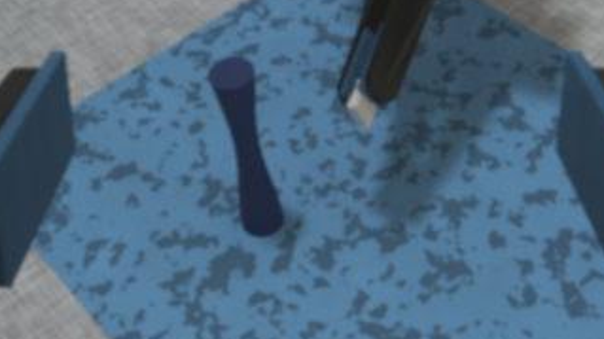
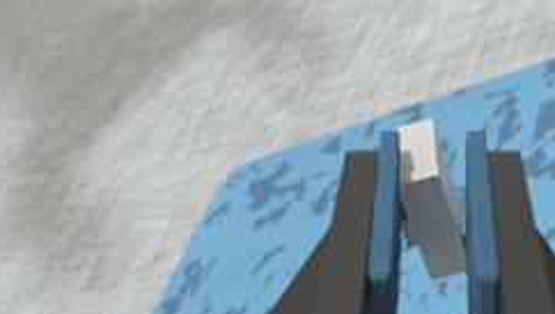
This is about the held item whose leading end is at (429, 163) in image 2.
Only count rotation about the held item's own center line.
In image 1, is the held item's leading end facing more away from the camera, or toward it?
Toward
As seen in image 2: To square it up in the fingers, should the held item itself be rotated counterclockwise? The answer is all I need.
No
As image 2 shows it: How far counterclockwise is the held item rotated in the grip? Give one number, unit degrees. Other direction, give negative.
16
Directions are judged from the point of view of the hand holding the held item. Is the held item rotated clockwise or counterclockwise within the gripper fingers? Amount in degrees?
16 degrees counterclockwise
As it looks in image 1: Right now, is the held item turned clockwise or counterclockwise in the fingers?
Clockwise
